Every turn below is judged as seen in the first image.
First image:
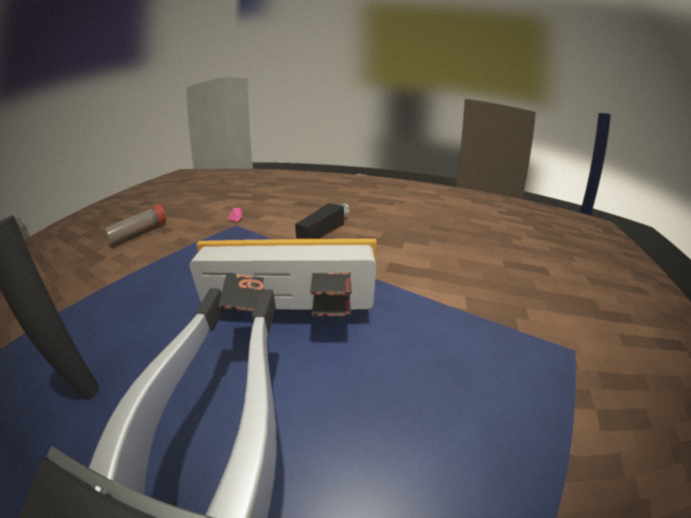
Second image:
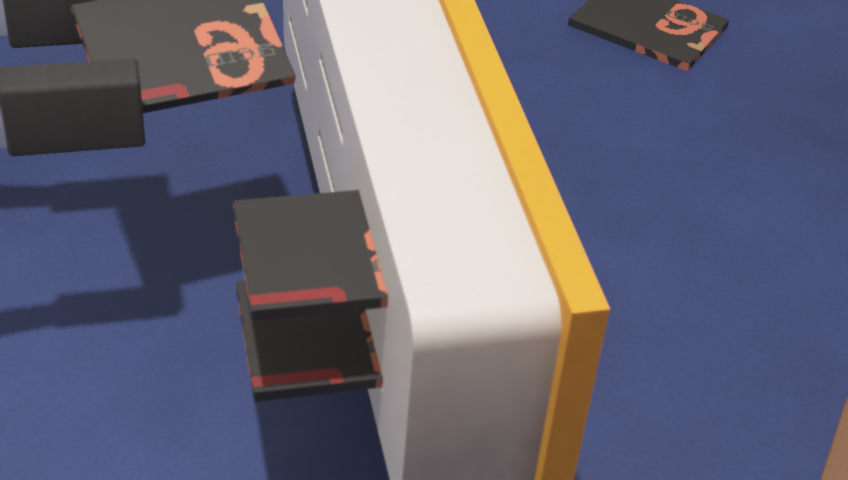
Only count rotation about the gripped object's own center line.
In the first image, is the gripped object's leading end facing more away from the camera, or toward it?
Away

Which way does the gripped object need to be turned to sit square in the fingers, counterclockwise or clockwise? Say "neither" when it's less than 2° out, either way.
Counterclockwise
